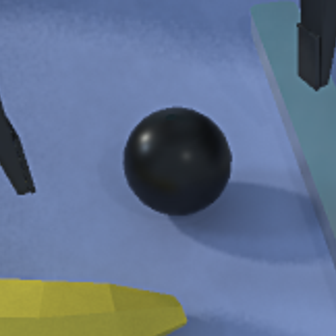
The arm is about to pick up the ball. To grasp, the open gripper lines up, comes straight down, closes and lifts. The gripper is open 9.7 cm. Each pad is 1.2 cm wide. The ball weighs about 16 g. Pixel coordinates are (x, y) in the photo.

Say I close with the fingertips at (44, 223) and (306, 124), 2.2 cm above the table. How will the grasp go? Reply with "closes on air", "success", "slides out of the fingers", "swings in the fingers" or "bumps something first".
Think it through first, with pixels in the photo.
Way in: clear.
The fingers overlap it by 1.5 cm from their tips.
Width at the pads: 3.5 cm
Once gripped, the pads press on it about 20° from head-on.
Weight: about 16 g
Center of mass: (177, 161), 1.0 cm horizontally from the middle of where it's gripped
The pads can hold that.
Answer: success
